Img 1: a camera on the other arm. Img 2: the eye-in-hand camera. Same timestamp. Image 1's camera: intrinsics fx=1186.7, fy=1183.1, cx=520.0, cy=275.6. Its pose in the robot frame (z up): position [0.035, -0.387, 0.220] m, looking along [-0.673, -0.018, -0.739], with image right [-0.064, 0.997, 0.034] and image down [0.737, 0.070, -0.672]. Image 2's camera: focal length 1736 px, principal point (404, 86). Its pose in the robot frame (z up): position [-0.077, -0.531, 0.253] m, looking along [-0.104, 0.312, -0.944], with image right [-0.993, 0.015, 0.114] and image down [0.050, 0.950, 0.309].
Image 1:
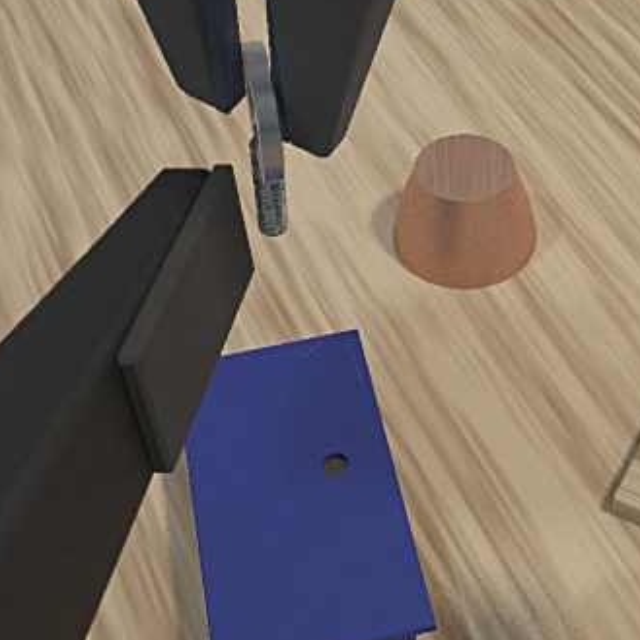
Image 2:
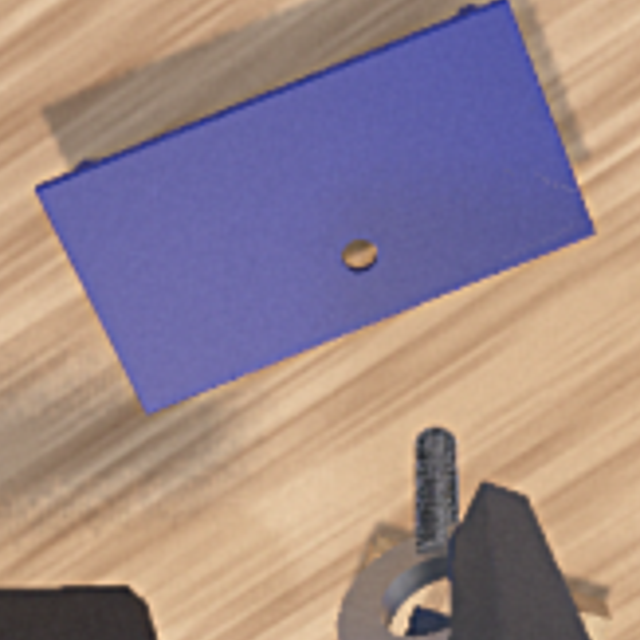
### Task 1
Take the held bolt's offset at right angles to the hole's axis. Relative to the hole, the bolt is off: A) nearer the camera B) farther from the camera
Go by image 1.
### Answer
B
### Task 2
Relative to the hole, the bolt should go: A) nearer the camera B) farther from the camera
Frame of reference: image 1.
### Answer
A
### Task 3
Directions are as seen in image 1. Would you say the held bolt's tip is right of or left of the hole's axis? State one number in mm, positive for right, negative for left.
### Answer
-4.2
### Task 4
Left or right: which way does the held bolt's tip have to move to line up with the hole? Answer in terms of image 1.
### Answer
Right
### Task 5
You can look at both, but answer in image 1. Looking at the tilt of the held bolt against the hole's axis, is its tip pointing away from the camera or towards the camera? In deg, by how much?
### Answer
Away, 8°
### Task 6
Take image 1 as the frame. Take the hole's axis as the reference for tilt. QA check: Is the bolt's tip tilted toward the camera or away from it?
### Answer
The tip is tilted 8° away from the camera.
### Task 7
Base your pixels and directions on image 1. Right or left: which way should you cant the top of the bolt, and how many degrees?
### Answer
Left, 3 degrees
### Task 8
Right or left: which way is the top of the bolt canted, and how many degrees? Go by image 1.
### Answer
Right, 3 degrees
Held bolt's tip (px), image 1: (273, 225)
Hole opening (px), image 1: (335, 463)
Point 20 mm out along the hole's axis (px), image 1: (326, 405)
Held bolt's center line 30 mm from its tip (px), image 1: (261, 100)
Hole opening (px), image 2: (359, 255)
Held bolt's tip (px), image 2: (436, 443)
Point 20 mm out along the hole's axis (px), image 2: (372, 313)
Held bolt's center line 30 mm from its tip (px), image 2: (438, 623)
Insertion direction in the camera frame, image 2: [-0.11, -0.31, 0.94]
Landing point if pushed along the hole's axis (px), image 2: (378, 221)
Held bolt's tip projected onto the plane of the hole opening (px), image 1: (311, 450)
